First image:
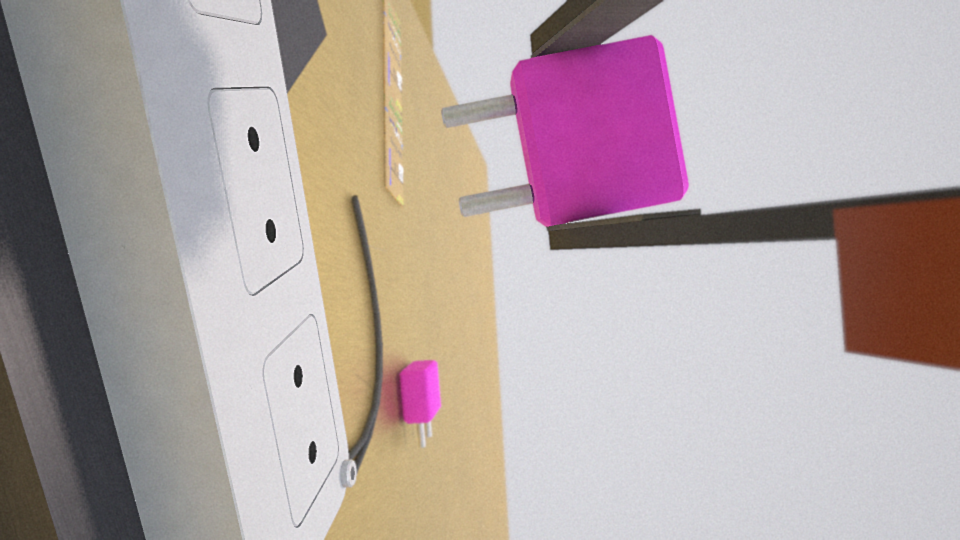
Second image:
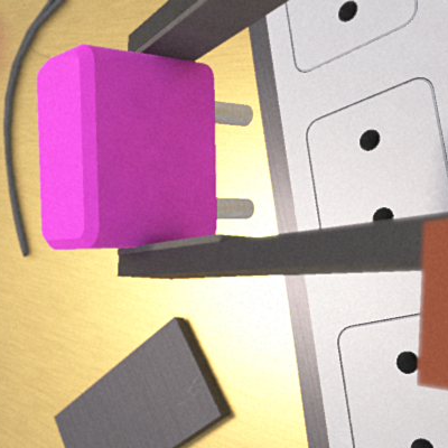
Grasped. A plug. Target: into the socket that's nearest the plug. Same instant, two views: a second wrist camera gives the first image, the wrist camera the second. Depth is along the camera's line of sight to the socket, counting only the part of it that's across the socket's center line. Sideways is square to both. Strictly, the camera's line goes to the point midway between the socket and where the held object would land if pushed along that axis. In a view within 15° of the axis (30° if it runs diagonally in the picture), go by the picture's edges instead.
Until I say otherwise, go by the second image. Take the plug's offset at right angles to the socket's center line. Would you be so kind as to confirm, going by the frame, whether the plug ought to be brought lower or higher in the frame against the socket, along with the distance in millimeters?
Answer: Higher, 4.6 mm
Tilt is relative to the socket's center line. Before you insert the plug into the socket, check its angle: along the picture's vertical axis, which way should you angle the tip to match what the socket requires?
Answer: Down
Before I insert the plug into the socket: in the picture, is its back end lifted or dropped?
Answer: Dropped
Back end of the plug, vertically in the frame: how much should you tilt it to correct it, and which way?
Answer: 9°, up
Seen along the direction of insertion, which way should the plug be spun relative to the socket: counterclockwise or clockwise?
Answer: It should be spun counterclockwise.
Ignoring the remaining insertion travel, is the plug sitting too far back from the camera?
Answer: Yes.
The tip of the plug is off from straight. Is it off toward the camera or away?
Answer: toward
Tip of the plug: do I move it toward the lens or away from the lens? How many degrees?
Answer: Away from the lens, 4°
